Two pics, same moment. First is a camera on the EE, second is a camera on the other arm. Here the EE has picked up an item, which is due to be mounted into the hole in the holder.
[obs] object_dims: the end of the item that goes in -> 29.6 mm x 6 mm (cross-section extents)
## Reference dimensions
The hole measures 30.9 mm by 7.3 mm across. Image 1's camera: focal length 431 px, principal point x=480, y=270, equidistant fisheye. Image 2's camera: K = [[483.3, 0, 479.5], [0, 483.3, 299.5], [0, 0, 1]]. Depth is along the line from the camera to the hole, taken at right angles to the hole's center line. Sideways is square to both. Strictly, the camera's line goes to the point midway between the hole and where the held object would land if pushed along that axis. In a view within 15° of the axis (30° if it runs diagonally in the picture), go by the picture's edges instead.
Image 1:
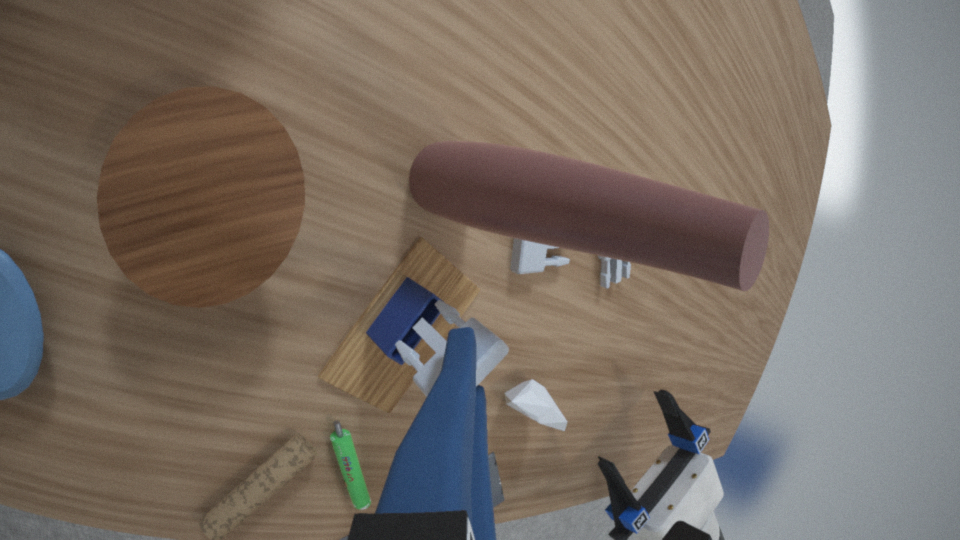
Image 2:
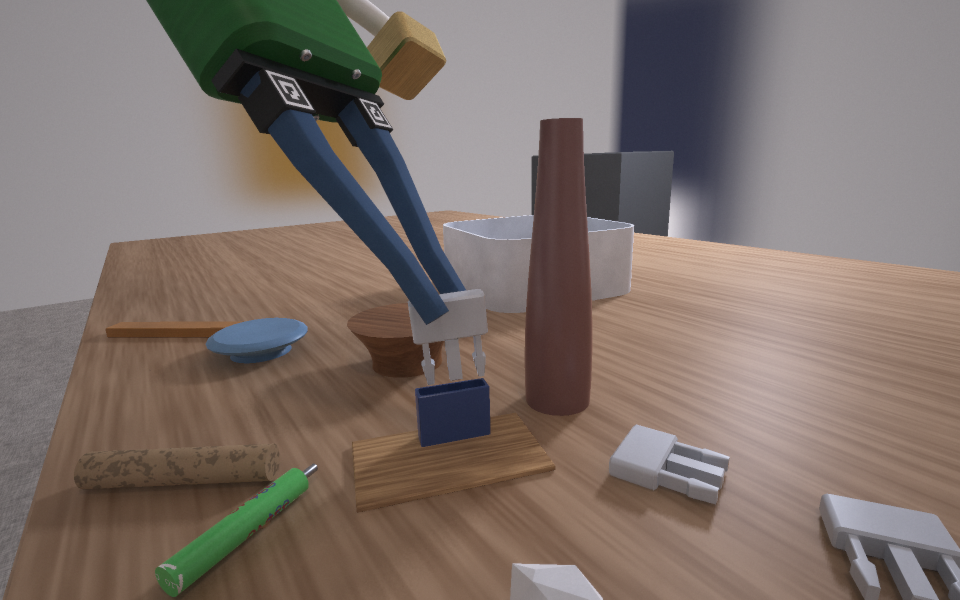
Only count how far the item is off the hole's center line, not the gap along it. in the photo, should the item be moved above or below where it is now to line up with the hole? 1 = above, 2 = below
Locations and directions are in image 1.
2

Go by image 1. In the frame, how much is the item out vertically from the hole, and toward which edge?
2.4 mm, toward the top edge

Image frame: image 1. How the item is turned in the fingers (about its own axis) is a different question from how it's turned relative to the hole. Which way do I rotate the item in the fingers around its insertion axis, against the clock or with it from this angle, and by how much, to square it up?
With the clock, 30°

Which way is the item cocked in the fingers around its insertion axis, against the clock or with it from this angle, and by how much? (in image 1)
Against the clock, 30°

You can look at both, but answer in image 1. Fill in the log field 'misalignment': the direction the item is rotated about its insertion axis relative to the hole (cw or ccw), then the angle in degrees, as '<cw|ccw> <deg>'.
cw 7

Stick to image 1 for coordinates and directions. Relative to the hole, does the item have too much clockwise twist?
Yes.

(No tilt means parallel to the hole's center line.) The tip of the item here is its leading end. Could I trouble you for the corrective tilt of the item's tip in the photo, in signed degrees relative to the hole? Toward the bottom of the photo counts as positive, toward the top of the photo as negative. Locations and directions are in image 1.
+4°

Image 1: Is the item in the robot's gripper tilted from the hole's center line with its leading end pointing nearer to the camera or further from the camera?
Nearer

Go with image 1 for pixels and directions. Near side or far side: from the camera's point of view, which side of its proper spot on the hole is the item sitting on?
Near side

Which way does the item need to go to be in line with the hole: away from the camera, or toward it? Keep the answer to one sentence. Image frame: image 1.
It needs to go away from the camera.
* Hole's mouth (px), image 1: x=417, y=330
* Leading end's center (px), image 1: x=420, y=325
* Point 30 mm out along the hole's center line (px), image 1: x=453, y=360
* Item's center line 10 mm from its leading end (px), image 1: x=432, y=337
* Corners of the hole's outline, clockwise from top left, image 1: x=433, y=297, x=443, y=305, x=402, y=362, x=390, y=355
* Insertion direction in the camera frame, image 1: [-0.57, -0.27, 0.78]
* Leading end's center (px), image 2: x=455, y=377
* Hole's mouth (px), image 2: x=452, y=387
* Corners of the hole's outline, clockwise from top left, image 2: x=417, y=388, x=481, y=378, x=486, y=385, x=420, y=395
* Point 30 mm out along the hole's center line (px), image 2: x=448, y=326
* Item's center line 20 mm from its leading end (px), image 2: x=451, y=338
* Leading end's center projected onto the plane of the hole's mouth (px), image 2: x=456, y=384
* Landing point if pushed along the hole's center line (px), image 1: x=417, y=322

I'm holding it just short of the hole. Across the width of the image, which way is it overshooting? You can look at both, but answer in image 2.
To the right.

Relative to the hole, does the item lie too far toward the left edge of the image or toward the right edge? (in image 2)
It lies too far toward the right edge.
